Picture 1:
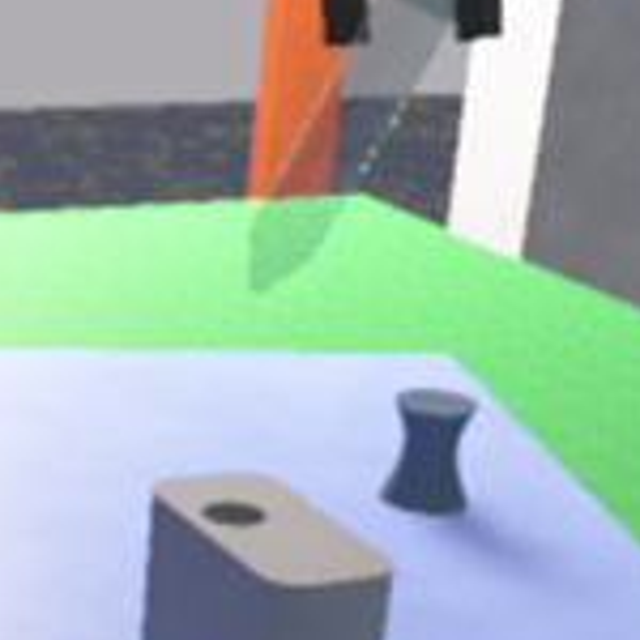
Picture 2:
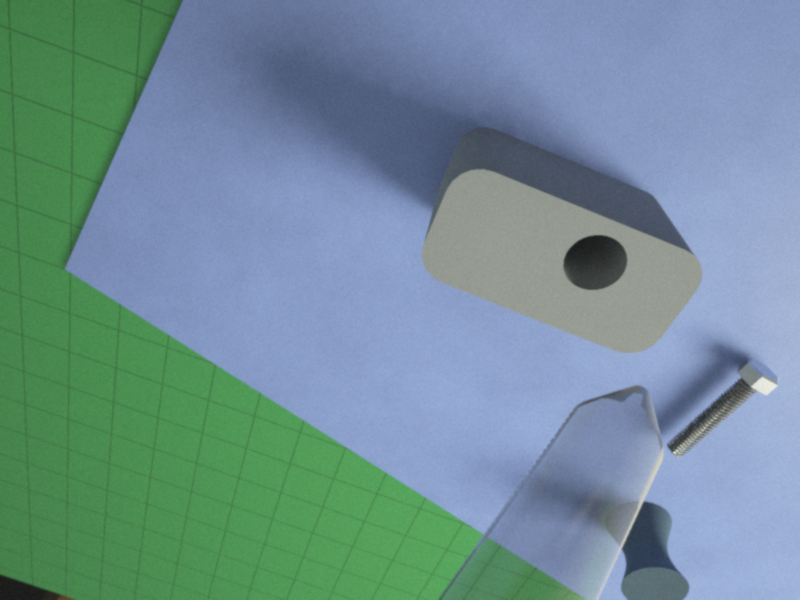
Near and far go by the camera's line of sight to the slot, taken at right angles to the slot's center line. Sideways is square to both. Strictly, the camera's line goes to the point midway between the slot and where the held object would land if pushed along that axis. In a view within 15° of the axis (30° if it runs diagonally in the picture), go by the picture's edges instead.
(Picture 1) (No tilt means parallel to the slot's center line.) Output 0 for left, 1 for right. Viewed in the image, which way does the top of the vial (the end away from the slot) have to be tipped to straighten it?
0
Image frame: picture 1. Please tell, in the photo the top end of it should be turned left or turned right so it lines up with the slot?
left
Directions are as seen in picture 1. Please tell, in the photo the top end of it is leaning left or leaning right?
right
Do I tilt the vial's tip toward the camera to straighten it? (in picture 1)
Yes.
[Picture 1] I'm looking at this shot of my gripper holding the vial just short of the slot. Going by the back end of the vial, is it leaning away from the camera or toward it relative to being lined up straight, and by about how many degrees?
Toward the camera, 19°
